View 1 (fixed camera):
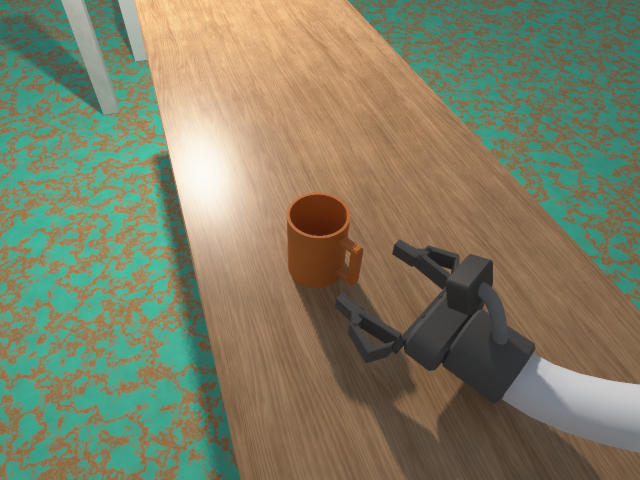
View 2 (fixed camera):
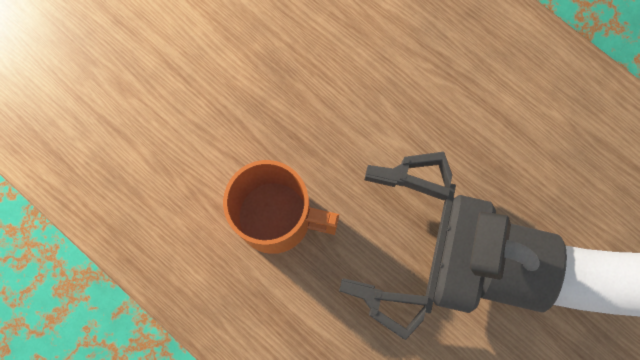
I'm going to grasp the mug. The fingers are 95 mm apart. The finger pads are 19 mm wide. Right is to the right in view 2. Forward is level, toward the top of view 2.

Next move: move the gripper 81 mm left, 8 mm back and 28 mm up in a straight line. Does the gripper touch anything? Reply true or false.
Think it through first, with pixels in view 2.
Path of the gripper's tip: (353, 227) to (262, 233)
Height above the table: 57 mm to 85 mm
After 64 mm, a finger hits the mug at (299, 181).
Answer: true
